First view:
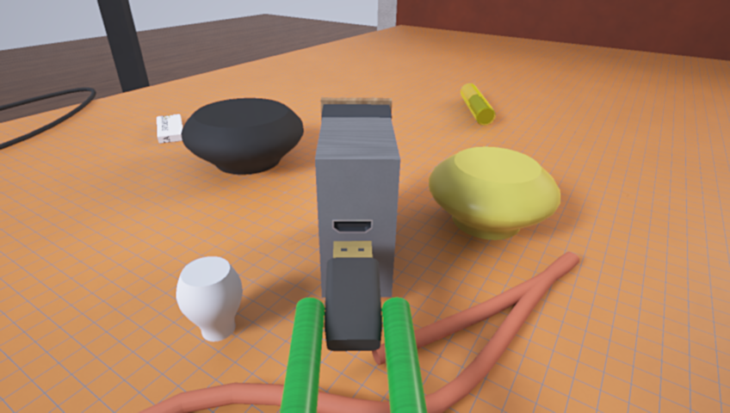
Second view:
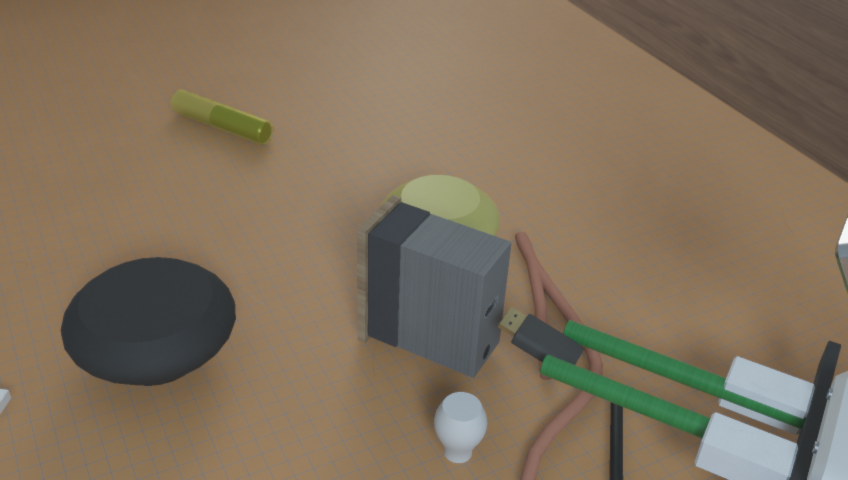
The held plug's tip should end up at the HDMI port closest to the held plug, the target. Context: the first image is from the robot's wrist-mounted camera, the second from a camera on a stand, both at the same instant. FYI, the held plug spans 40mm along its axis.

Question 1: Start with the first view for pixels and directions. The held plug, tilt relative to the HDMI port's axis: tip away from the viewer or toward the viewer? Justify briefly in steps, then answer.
If it were straight, the held plug would be seen about 36° from end-on
It's seen about 52° from end-on
Its back end leans 52 - 36 = 16° away from the viewer, so its tip points toward the viewer
Answer: Toward
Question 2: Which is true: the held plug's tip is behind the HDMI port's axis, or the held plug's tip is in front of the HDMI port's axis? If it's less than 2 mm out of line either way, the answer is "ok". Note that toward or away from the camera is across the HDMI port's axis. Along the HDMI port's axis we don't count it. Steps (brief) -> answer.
The first view: tip at [352, 244], HDMI port at [352, 226]
The second view: tip at [503, 317], HDMI port at [491, 307]
Let g be the gap along the axis, d the offset away from the first view's camera, and s the offset to the right in the first view
s ≈ 0.0 mm
In the first view it looks 6.8 mm out along the axis: 0.56 g + 0.83 d = 6.8
In the second view it looks 7.2 mm out along the axis: 0.96 g + 0.19 d + 0.2 s = 7.2
Solving: g = 6.8 mm, d = 3.6 mm
Answer: Behind
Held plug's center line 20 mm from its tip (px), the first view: [353, 290]
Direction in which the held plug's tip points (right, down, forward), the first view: [-0.03, -0.72, 0.69]
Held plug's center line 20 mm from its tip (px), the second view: [539, 340]
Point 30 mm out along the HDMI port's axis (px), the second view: [549, 329]
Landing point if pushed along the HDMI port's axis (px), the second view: [490, 312]
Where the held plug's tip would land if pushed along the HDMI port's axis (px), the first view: [352, 234]
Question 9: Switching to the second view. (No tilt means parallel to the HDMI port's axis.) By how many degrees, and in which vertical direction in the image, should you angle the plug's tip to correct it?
11° down
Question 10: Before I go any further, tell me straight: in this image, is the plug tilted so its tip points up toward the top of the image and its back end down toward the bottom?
Yes
